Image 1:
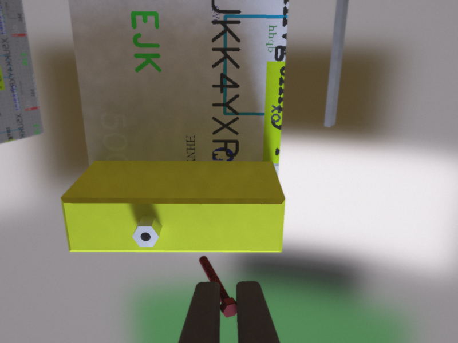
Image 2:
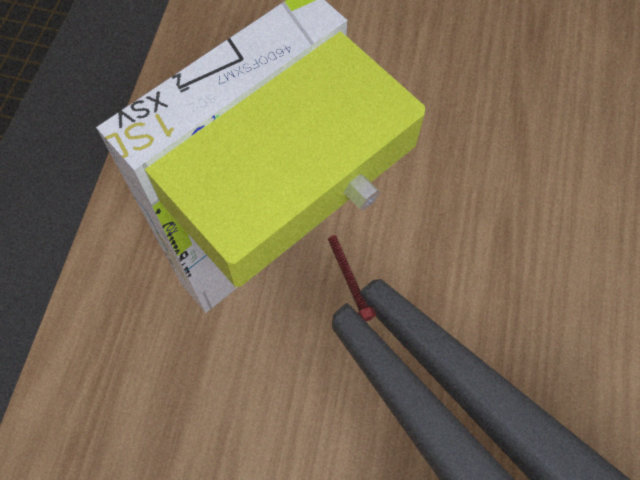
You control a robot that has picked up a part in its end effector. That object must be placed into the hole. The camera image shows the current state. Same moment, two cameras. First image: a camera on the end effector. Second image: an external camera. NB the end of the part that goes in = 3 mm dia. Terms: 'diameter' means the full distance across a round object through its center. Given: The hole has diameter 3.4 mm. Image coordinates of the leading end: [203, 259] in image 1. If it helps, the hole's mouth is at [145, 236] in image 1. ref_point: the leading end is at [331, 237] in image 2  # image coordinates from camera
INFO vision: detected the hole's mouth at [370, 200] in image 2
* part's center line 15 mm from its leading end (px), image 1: [217, 285]
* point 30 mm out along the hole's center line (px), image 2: [439, 268]
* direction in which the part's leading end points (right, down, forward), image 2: [-0.37, -0.85, 0.37]
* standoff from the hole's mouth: 3 mm
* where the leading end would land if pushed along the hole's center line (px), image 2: [324, 229]
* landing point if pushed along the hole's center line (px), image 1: [203, 253]
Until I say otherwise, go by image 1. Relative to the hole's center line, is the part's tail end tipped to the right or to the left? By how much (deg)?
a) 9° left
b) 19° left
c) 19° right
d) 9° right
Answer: c
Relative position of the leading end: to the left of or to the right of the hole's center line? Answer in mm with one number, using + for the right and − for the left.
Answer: 20
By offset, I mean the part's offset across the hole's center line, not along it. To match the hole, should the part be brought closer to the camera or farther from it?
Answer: Closer
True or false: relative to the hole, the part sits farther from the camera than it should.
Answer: True
